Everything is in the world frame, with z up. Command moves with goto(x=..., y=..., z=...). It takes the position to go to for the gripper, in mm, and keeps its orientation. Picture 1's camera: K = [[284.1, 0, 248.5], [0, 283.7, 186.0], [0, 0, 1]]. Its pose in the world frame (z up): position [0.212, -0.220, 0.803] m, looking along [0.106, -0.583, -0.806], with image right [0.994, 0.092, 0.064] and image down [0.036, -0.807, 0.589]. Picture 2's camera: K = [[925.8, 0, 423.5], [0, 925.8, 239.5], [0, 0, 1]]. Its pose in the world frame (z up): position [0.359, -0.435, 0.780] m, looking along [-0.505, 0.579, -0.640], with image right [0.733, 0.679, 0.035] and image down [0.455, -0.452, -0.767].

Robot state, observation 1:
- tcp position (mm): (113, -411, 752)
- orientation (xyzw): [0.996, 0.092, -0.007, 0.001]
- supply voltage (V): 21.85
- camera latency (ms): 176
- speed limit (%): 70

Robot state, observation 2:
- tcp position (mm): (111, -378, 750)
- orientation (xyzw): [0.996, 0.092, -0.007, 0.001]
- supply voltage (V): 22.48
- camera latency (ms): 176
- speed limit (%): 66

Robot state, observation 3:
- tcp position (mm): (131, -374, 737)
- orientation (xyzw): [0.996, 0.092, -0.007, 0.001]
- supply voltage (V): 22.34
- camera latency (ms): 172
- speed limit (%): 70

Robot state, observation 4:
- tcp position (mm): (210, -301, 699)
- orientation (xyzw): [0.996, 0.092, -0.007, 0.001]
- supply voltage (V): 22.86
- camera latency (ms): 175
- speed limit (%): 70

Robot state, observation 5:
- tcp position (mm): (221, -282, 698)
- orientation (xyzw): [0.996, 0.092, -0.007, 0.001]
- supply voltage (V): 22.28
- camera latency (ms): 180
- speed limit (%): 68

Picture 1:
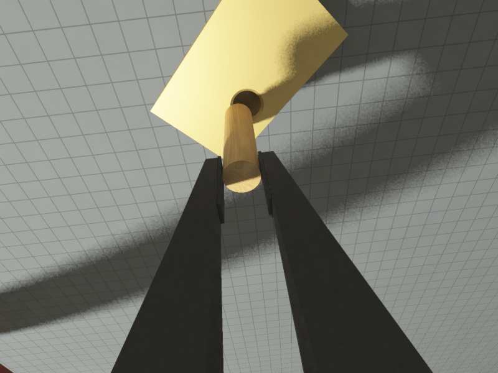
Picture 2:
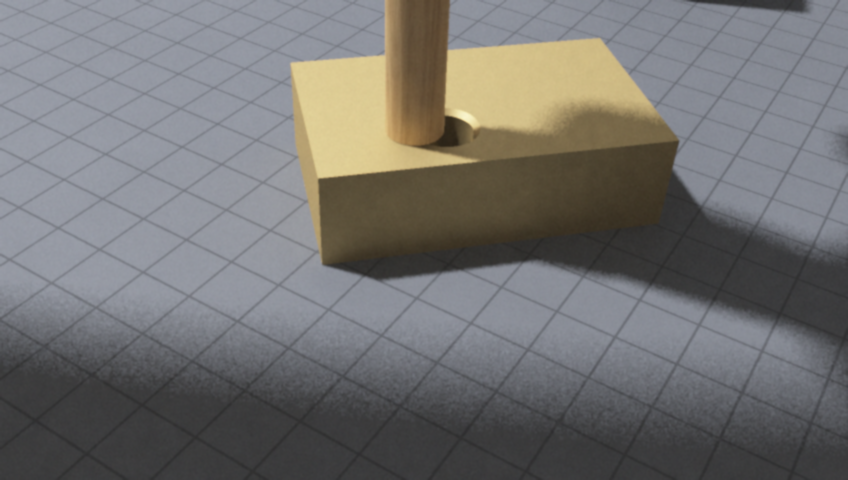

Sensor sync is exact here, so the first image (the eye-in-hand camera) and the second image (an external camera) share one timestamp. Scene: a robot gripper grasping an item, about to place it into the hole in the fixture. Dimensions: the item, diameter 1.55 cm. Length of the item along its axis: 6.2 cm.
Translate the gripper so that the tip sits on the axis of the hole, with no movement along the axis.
goto(x=226, y=-275, z=698)
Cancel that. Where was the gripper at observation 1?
(113, -411, 752)
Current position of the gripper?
(221, -282, 698)
